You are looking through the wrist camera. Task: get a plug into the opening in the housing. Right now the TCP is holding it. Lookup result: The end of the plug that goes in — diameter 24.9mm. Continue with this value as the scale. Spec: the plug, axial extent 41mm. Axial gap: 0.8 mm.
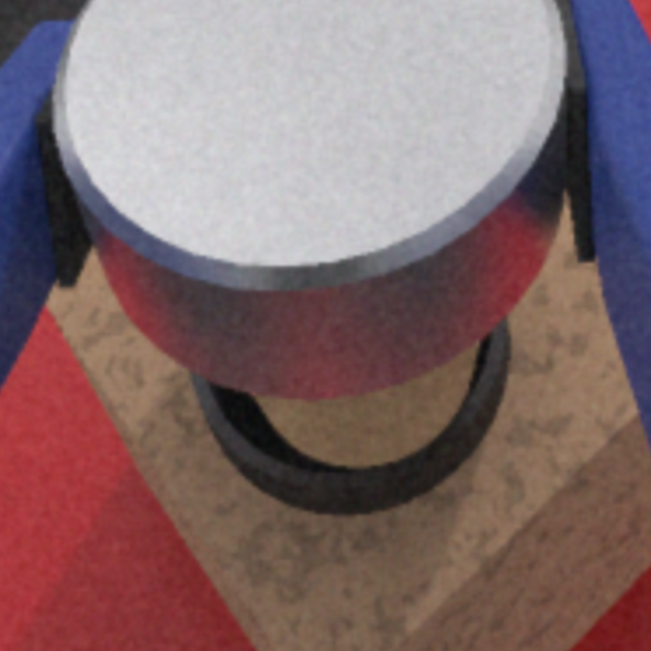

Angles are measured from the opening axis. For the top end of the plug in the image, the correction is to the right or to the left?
left
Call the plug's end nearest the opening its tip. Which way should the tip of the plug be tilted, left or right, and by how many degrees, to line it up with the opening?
Right, 2 degrees
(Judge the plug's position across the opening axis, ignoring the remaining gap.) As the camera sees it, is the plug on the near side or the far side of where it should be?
the near side
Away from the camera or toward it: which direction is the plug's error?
Toward the camera.
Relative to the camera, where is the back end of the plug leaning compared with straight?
Away from the camera
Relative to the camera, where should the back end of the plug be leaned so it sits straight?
Toward the camera
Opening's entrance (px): [346, 318]
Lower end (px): [364, 354]
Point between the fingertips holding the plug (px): [334, 83]
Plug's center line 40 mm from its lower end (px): [309, 54]
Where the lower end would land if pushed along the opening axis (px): [365, 359]
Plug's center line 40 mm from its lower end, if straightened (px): [295, 90]
